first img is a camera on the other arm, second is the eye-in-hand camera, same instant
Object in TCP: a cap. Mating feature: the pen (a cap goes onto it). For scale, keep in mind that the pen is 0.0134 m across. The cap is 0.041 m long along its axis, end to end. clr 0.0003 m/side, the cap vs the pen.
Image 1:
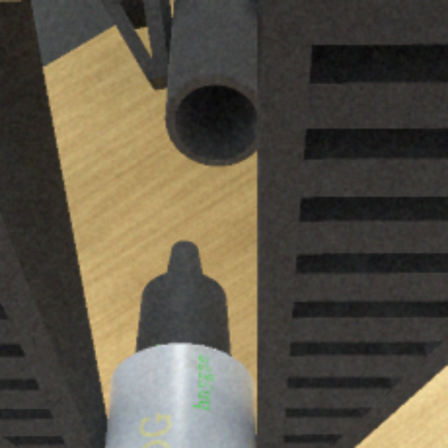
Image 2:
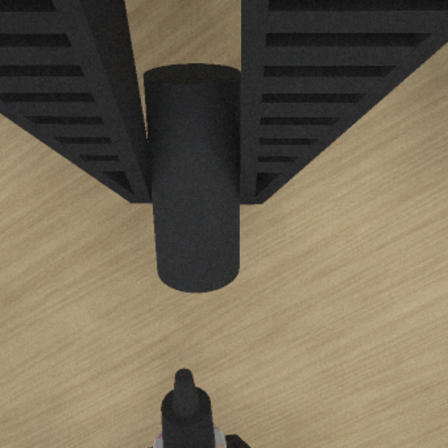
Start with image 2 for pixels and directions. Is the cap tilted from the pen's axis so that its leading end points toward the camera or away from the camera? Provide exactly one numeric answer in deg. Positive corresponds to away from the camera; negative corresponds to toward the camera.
-1

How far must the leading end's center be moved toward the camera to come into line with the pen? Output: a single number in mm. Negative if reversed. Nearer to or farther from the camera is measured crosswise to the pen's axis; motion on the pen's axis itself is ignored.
0.5

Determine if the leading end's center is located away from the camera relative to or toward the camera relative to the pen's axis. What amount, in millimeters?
Away, 0.5 mm
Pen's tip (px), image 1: x=185, y=250
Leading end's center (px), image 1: x=216, y=124
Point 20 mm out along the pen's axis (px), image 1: x=186, y=159
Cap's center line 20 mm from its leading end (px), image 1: x=218, y=53
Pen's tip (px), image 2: x=183, y=374
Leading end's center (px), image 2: x=198, y=269
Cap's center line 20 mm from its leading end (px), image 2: x=195, y=182
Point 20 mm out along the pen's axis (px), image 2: x=178, y=306
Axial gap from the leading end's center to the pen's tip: 28.9 mm
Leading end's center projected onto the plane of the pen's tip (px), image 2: x=204, y=371
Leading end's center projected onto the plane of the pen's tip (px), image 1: x=218, y=250

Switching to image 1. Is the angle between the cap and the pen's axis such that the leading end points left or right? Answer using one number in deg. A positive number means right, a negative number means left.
-1
